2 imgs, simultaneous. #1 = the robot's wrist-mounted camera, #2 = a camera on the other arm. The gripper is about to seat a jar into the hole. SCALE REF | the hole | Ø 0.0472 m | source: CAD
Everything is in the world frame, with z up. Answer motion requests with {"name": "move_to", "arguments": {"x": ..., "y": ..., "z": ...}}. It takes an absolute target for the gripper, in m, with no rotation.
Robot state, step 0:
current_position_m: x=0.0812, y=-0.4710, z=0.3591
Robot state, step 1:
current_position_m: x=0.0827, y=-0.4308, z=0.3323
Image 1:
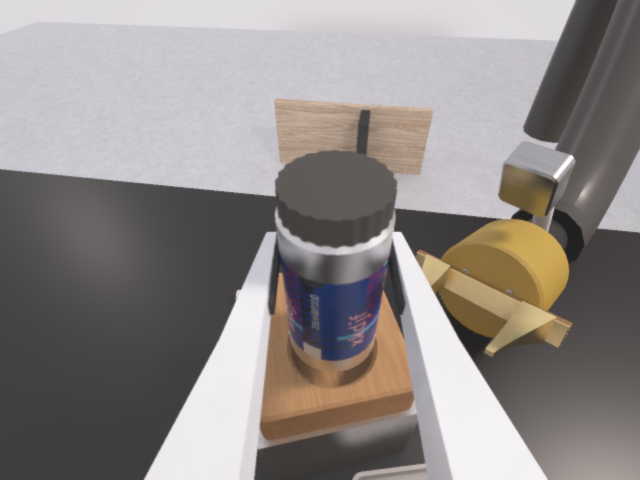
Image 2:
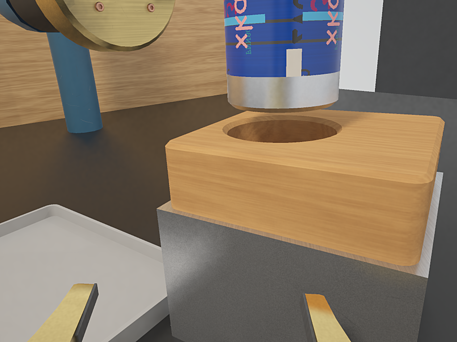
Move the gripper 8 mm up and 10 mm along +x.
{"name": "move_to", "arguments": {"x": 0.0927, "y": -0.4308, "z": 0.3403}}

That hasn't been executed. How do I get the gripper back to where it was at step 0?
{"name": "move_to", "arguments": {"x": 0.0812, "y": -0.4710, "z": 0.3591}}
